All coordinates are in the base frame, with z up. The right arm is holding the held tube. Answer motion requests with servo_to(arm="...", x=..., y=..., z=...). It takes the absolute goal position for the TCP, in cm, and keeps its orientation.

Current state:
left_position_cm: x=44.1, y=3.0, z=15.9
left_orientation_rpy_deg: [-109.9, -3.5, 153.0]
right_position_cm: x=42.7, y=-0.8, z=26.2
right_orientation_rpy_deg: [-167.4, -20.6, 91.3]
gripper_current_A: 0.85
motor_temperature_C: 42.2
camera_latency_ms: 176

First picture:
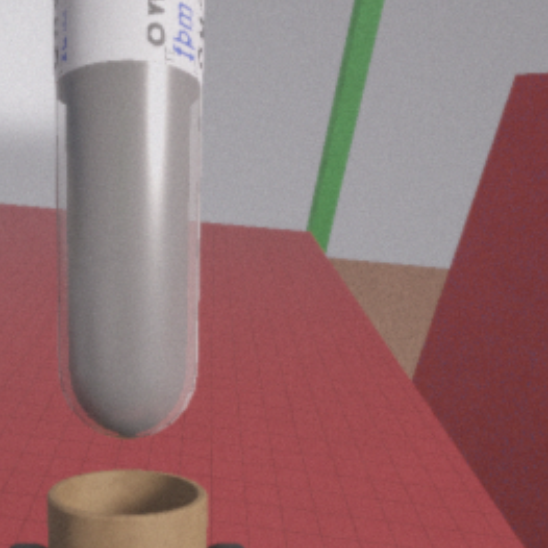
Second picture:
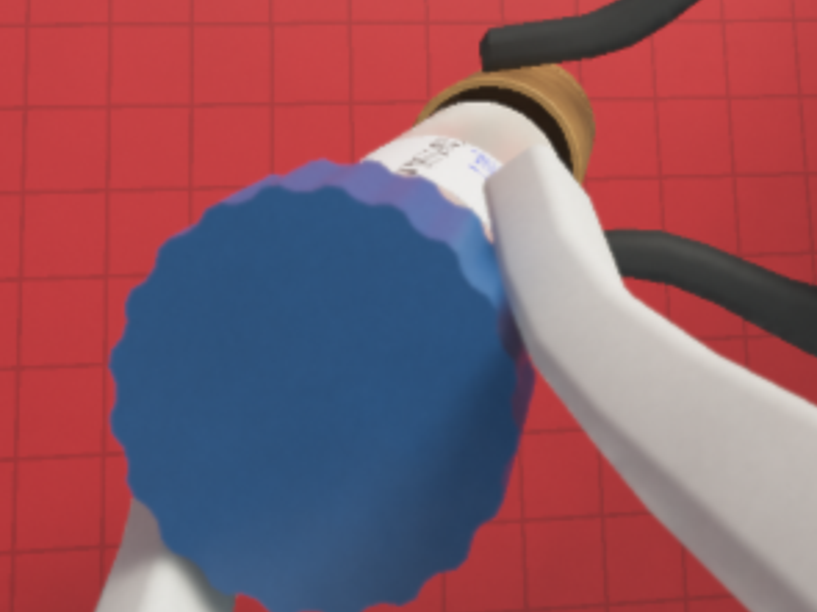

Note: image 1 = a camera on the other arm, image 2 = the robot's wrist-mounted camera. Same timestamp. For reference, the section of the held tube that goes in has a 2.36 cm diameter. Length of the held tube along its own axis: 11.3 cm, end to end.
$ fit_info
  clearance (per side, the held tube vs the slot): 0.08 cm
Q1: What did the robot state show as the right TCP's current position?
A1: x=42.7, y=-0.8, z=26.2
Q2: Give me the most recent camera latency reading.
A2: 176 ms
